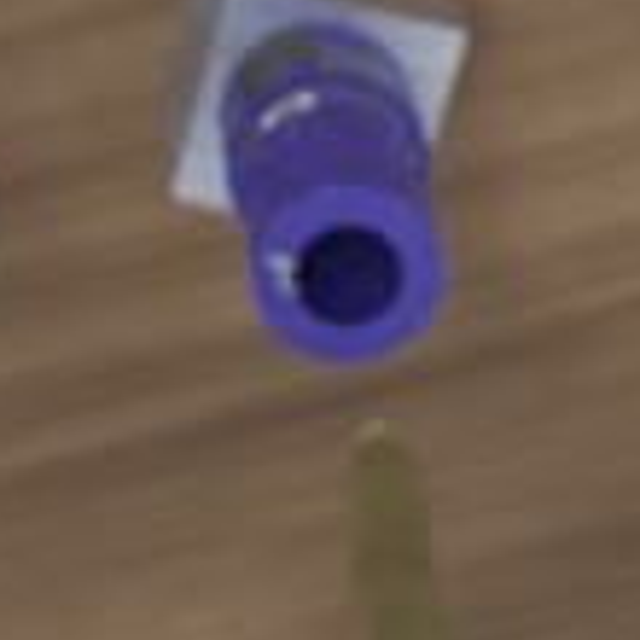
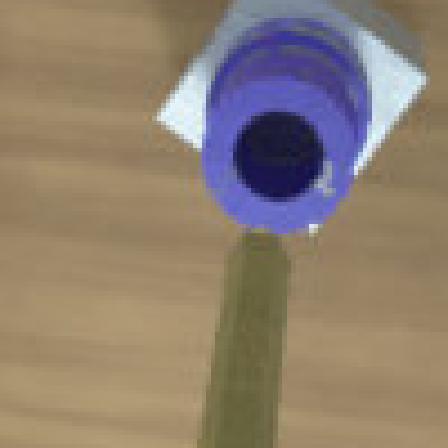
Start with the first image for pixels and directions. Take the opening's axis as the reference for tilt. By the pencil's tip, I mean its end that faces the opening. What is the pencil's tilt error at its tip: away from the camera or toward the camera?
The tip is off by 5° away from the camera.

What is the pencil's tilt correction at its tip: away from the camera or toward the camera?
The tip needs 5° toward the camera.

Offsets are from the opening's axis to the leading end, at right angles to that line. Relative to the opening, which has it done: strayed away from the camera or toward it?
toward

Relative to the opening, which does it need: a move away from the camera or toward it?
away

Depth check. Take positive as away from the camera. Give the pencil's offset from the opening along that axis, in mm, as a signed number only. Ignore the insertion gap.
-1.9
